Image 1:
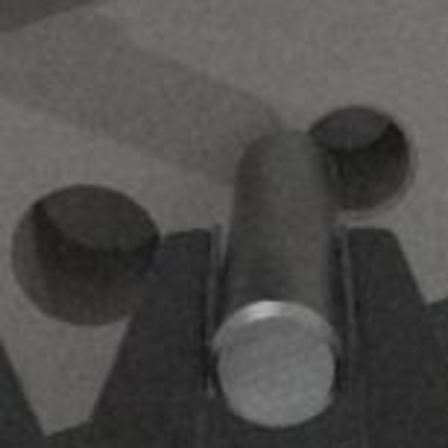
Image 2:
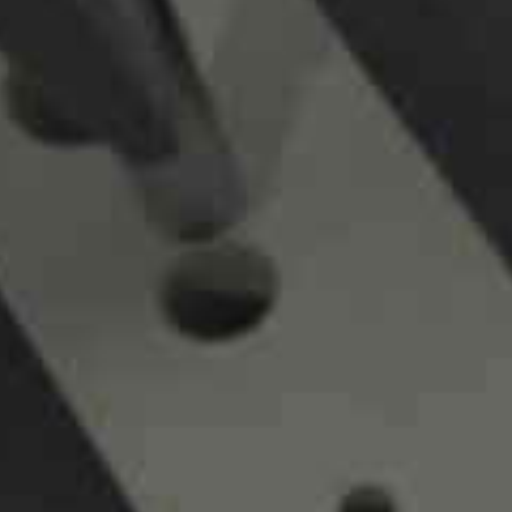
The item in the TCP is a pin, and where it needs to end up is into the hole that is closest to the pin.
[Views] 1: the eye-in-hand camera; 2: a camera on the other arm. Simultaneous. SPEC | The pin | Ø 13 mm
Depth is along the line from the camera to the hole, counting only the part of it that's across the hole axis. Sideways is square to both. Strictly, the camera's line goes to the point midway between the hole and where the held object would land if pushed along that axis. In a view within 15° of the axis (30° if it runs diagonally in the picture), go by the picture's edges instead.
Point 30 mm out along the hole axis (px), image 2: [146, 149]
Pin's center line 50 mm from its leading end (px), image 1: [276, 356]
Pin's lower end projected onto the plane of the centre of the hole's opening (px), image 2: [208, 227]
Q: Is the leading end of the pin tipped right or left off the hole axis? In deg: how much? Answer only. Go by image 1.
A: Right, 1°
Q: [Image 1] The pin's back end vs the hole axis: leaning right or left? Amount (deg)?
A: Left, 1°
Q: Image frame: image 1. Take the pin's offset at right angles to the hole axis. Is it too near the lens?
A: Yes
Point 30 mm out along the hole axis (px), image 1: [367, 257]
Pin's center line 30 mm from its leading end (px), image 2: [129, 49]
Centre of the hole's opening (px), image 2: [216, 286]
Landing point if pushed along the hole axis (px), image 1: [286, 160]
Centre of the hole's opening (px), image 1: [354, 161]
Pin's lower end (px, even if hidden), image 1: [286, 175]
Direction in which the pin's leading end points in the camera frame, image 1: [0.01, -0.22, 0.97]
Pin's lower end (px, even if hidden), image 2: [197, 204]
